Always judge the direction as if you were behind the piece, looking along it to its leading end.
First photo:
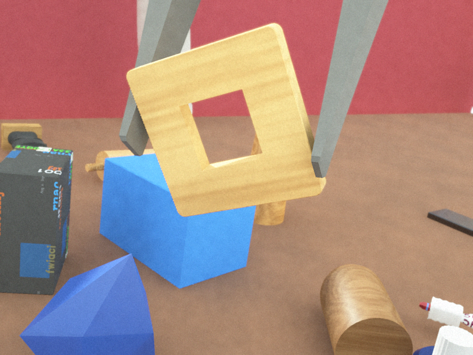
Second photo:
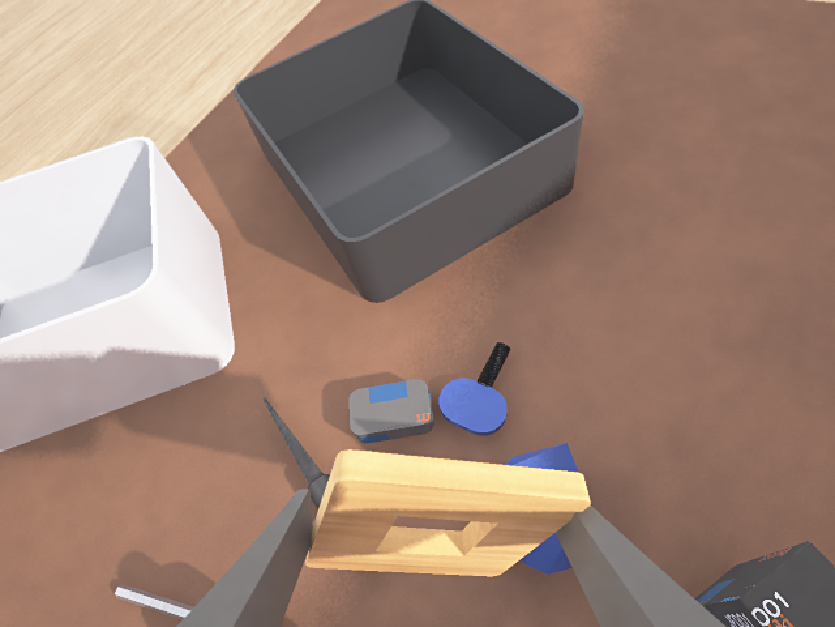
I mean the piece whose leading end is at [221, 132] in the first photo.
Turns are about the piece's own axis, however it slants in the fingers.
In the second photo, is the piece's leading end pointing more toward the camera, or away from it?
Away

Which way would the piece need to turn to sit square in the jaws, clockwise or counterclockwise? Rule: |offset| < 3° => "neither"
Counterclockwise
